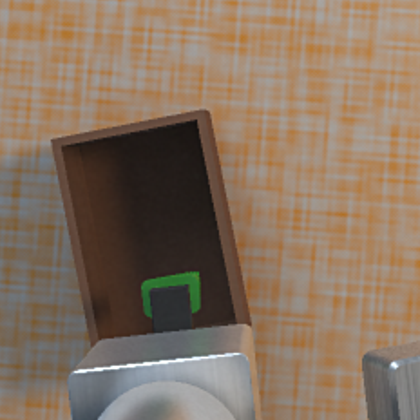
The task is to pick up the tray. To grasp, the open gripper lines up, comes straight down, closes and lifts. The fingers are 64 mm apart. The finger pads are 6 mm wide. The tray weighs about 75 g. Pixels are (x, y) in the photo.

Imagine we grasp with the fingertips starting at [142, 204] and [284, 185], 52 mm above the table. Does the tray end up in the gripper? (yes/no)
no
